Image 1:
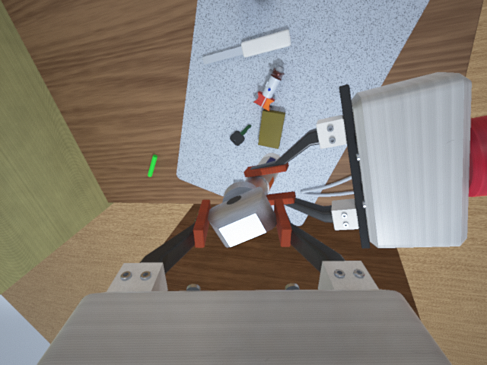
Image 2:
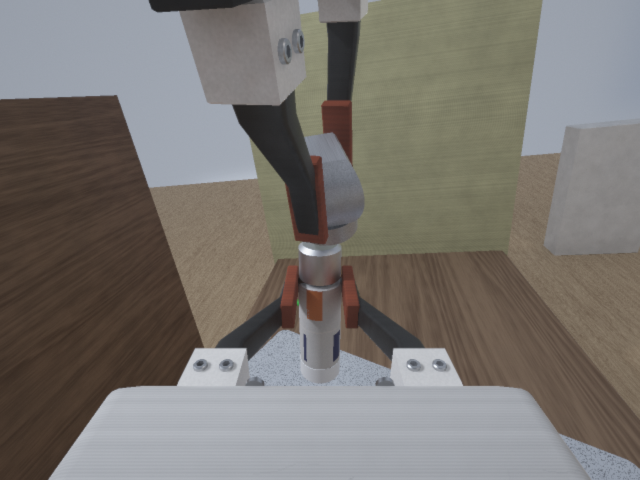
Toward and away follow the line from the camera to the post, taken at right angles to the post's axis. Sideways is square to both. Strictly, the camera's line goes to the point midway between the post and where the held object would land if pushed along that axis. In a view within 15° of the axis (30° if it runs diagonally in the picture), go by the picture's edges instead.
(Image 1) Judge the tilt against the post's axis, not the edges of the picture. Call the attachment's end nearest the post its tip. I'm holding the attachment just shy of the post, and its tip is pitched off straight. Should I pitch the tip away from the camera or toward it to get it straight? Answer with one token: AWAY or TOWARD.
TOWARD
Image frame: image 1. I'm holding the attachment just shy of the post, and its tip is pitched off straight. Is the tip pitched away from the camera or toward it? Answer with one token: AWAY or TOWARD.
AWAY
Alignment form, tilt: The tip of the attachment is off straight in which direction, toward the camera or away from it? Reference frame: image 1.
The tip is off straight by 11° away from the camera.
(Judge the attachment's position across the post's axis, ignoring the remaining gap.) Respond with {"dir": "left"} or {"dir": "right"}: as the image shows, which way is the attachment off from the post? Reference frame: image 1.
{"dir": "left"}
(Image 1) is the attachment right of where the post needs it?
no
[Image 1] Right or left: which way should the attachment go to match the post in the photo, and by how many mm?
Right, 3.8 mm
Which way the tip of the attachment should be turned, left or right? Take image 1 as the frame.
It should be turned to the right.
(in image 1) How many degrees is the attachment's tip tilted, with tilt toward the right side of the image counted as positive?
-16°
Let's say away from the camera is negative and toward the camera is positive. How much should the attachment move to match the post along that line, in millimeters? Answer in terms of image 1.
-1.4 mm
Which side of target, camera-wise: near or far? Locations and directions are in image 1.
Near.
